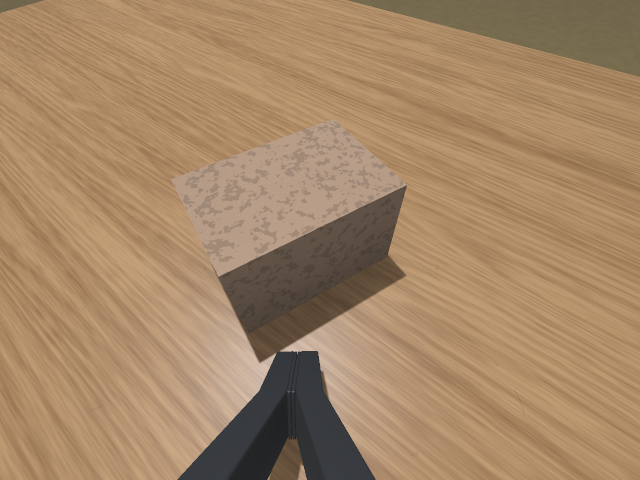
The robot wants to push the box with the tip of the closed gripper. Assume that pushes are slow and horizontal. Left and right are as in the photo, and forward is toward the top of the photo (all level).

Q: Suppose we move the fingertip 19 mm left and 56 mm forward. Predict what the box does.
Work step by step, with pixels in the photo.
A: The push goes from (297, 370) to (262, 248).
In the photo, it goes mostly up.
The center of mass is at (292, 222). Projected to the push's height, it's at (295, 243).
The push's line passes left of the center of mass.
Pushing up, left of the center of mass, turns it clockwise.
Answer: It slides, and turns clockwise by about 40° (seen from above).

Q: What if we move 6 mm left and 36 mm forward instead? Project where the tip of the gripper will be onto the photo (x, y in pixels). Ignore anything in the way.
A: (287, 285)

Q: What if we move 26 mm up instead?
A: (292, 348)
